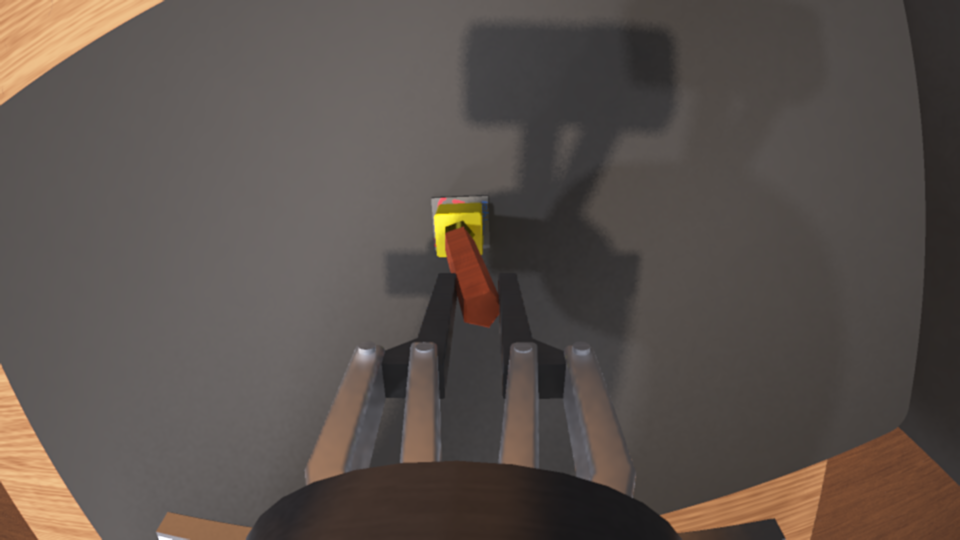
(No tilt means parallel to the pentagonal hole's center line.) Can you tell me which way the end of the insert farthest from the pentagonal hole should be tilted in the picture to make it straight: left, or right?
Left
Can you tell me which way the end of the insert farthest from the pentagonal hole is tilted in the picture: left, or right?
Right
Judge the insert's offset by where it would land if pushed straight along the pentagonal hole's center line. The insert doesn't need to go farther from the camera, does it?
No, it doesn't.
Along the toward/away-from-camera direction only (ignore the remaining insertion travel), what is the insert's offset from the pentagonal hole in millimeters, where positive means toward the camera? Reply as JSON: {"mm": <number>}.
{"mm": -1.4}
